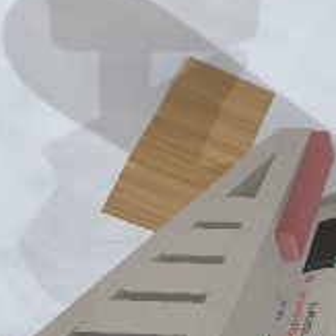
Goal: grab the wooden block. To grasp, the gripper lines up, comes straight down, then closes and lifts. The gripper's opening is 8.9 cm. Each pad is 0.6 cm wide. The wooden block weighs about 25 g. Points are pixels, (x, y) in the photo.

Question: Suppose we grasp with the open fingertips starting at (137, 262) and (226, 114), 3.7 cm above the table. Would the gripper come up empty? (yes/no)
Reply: no
